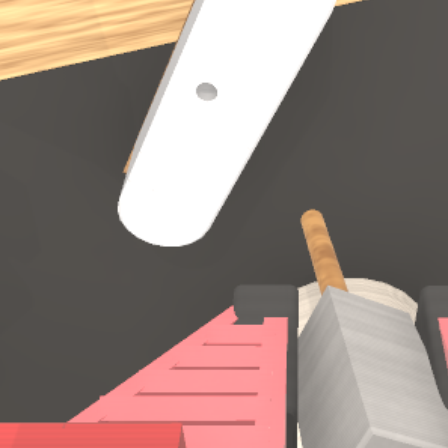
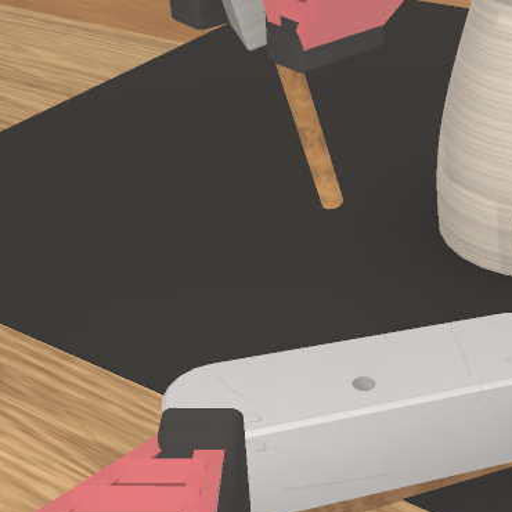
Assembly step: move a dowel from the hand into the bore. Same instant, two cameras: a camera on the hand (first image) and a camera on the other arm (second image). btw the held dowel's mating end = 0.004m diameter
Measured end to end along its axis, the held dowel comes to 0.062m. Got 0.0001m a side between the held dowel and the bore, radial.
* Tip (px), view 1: (311, 219)
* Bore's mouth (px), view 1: (206, 91)
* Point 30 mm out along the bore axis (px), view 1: (188, 191)
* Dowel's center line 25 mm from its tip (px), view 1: (335, 294)
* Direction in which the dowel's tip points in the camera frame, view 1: [-0.16, -0.45, 0.88]
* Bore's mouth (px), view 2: (363, 383)
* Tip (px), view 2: (332, 202)
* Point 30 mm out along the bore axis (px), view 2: (372, 241)
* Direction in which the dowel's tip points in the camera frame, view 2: [0.23, 0.71, 0.66]
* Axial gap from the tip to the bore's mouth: 25.0 mm
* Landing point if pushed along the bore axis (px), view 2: (329, 312)
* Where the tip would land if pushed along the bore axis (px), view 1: (310, 138)
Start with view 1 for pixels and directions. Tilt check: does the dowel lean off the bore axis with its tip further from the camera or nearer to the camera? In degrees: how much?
17° further
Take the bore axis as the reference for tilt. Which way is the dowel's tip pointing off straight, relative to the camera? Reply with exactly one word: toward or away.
away
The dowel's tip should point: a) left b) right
b
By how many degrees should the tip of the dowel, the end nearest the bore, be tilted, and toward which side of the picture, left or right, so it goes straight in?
5° to the right
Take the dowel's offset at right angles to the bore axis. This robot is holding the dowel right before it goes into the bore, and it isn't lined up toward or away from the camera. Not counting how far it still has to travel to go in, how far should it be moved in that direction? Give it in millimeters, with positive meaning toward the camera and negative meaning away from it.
+8.9 mm
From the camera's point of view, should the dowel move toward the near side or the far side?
Toward the near side.
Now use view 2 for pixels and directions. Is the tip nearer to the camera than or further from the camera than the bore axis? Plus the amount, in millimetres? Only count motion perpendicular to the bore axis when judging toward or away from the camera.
22.0 mm further
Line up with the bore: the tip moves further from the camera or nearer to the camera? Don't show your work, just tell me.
Nearer
